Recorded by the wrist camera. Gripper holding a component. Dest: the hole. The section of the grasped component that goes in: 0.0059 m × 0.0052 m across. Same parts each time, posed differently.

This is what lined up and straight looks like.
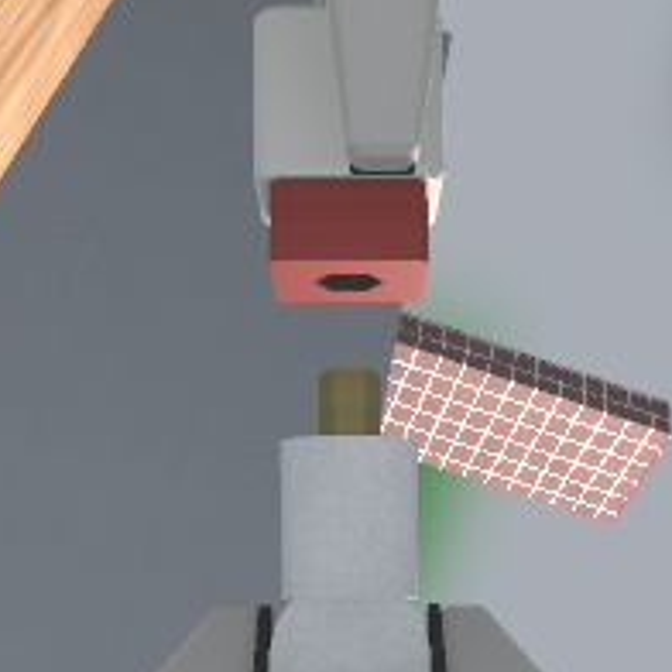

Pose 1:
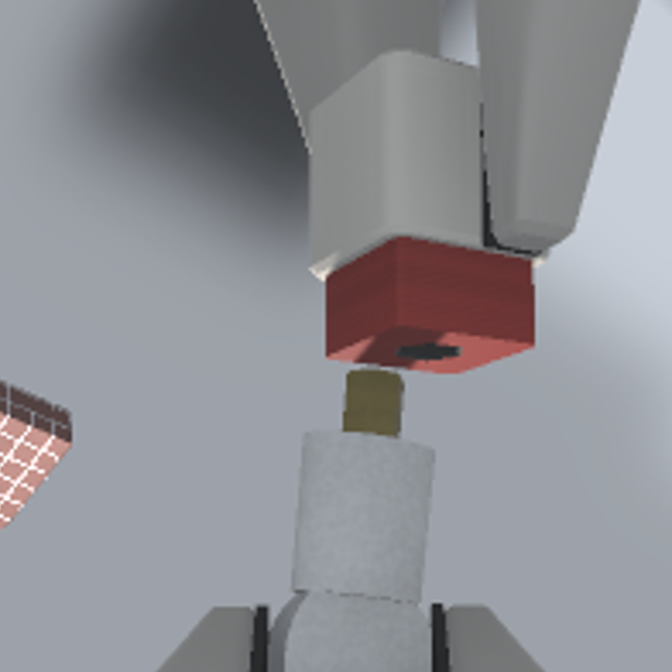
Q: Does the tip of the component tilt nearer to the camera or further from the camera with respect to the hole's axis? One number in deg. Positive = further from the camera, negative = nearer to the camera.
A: +3.0
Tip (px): (376, 376)

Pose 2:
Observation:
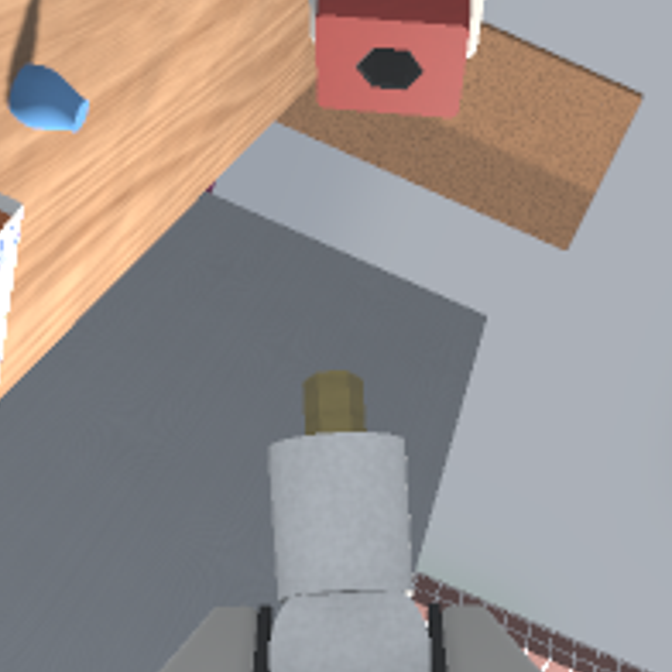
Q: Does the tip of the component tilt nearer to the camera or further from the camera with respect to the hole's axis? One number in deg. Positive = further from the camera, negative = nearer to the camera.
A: -6.1
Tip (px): (332, 379)
